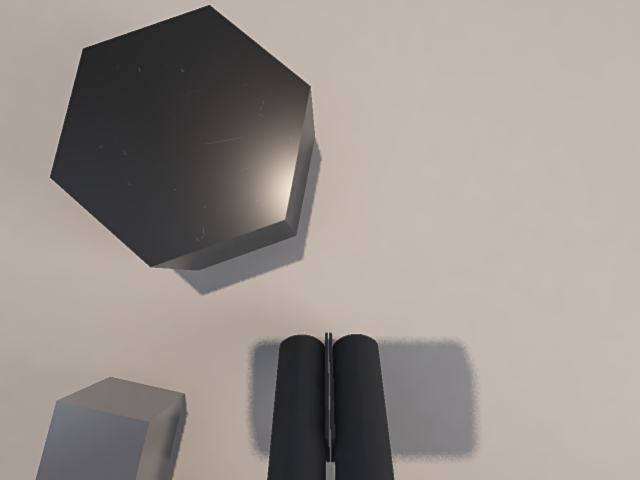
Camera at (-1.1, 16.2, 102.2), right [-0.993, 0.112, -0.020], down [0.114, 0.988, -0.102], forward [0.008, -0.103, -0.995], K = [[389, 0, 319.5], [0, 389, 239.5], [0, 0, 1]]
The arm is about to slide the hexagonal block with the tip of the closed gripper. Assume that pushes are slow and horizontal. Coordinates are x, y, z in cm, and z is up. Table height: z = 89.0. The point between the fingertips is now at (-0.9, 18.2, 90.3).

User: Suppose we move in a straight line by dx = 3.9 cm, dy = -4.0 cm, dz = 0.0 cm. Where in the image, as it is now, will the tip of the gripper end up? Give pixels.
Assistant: (189, 229)

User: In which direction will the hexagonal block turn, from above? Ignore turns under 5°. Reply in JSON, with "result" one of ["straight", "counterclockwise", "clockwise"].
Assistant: {"result": "clockwise"}

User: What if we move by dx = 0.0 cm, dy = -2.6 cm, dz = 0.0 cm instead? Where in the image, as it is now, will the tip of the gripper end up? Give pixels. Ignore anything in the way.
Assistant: (318, 260)

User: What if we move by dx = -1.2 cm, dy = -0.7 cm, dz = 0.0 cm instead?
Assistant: (367, 319)

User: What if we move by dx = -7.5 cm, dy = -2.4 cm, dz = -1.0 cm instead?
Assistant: (546, 242)
